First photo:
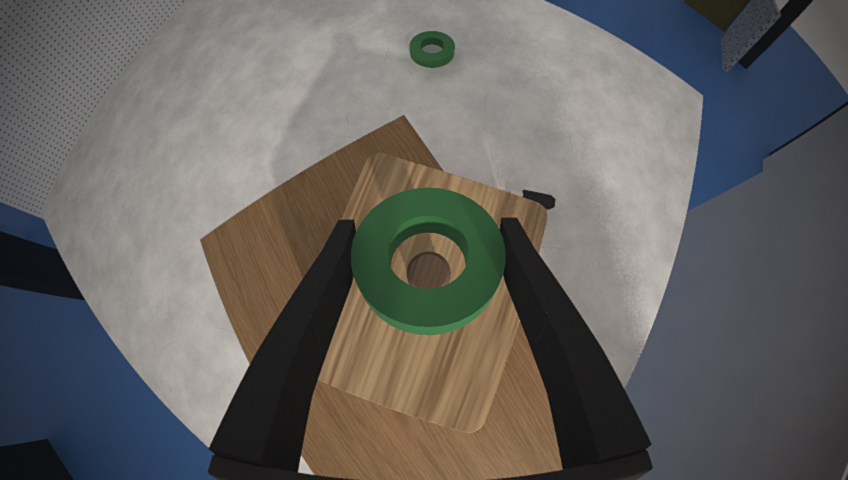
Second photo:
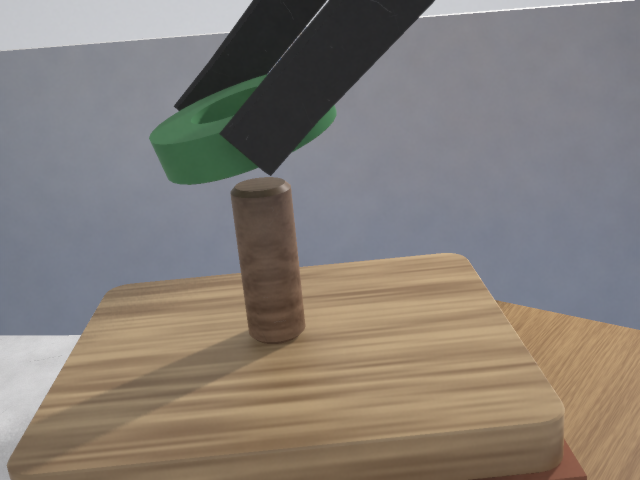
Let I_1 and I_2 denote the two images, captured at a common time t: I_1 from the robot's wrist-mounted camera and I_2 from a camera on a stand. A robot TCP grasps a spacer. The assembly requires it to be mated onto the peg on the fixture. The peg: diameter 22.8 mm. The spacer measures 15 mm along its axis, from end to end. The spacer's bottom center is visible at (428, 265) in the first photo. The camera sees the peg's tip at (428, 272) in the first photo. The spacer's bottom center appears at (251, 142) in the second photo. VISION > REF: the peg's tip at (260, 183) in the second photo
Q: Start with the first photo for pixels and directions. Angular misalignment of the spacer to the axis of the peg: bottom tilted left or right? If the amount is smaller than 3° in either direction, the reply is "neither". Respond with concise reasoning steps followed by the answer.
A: Bottom at (428, 265)
10 mm back along its center line: (428, 255)
If it were straight, that would be at (428, 261)
The difference has a component of 0.1 px right
At about 2.31 px/mm, that's 0.1 / 2.31 = 0.0 mm
Its top leans asin(0.0 / 10) = 0° that way
=> neither
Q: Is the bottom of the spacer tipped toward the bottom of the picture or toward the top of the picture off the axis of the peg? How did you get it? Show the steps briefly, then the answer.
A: Bottom at (428, 265)
10 mm back along its center line: (428, 255)
If it were straight, that would be at (428, 261)
The difference has a component of 6.0 px toward the top of the picture
At about 2.27 px/mm, that's 6.0 / 2.27 = 2.6 mm
Its top leans asin(2.6 / 10) = 15° that way, so its bottom points toward the bottom of the picture
=> Down
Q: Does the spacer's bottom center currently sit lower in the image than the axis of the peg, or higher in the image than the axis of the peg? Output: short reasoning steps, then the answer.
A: Bottom at (428, 265), peg at (428, 272)
Gap along the axis ≈ 16.2 mm
Pushed straight on, it lands at (428, 270)
Its miss has a component of 2.6 px toward the top of the picture
Scale that way ≈ 1.95 px/mm
Offset = 2.6 / 1.95 = 1.3 mm
=> Higher
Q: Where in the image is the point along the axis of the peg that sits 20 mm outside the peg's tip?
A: (428, 266)
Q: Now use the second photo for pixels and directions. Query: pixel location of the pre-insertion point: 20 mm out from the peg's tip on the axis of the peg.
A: (253, 131)
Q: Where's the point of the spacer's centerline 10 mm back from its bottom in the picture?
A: (241, 116)
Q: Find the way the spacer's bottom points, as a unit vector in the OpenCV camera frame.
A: [0.33, 0.86, 0.40]
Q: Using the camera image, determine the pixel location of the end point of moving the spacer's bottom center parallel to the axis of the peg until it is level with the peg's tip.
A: (256, 184)
